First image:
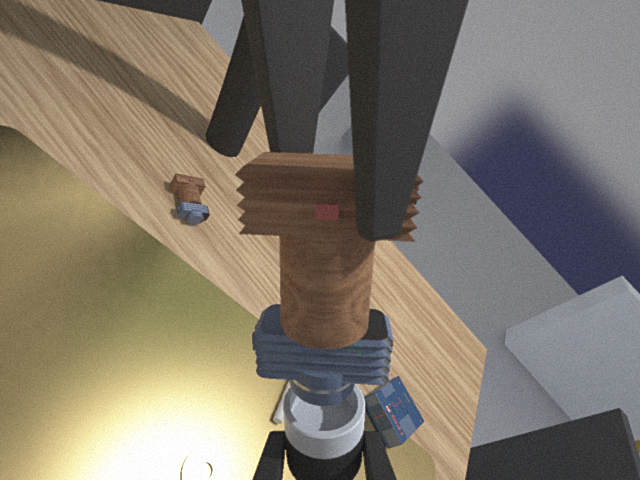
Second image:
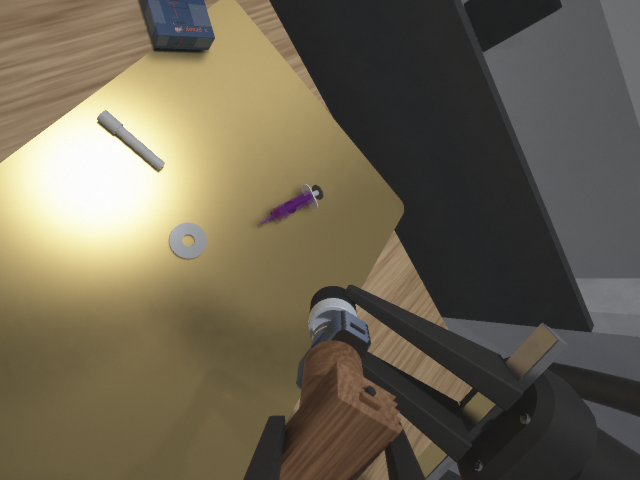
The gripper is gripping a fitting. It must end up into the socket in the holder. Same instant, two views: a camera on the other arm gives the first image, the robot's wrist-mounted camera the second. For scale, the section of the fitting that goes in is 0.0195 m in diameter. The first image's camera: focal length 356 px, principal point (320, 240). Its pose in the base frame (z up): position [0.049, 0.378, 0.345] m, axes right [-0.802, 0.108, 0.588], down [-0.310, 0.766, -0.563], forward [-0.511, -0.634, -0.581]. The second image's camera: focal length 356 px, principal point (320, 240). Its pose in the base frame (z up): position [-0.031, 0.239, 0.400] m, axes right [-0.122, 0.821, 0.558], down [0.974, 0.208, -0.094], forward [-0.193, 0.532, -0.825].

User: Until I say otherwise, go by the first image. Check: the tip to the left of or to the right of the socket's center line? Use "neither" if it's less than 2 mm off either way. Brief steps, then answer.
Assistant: Tip at (322, 381), socket at (324, 401)
Gap along the axis ≈ 7.7 mm
Pushed straight in, it lands at (322, 400)
Its miss has a component of 1.7 px to the left
Scale that way ≈ 3.26 px/mm
Offset = 1.7 / 3.26 = 0.5 mm
Answer: neither
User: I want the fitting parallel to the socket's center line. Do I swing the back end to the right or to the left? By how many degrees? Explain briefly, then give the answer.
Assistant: Tip at (322, 381)
50 mm back along its center line: (327, 222)
If it were straight, that would be at (321, 223)
The difference has a component of 6.8 px to the right
At about 4.08 px/mm, that's 6.8 / 4.08 = 1.7 mm
Its back end leans asin(1.7 / 50) = 2° that way, so its tip points to the left
Answer: Left, 2 degrees
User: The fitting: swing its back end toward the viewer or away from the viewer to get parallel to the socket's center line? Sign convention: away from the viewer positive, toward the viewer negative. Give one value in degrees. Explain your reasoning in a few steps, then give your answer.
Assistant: If it were straight, the fitting would be seen about 46° from end-on
It's seen about 47° from end-on
Its back end leans 47 - 46 = 1° away from the viewer, so its tip points toward the viewer
Answer: -1
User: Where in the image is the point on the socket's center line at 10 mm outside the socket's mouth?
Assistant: (323, 375)
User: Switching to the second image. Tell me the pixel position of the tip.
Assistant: (332, 338)
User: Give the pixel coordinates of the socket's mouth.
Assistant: (333, 328)
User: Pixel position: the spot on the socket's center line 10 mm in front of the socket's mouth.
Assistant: (333, 340)
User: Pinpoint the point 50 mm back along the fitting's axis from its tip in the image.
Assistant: (333, 417)
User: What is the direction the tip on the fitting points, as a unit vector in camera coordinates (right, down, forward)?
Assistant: [0.03, -0.27, 0.96]
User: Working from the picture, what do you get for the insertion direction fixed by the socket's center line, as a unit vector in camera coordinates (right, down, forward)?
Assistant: [0.03, -0.31, 0.95]
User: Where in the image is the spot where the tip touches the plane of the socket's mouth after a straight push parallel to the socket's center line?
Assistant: (332, 329)
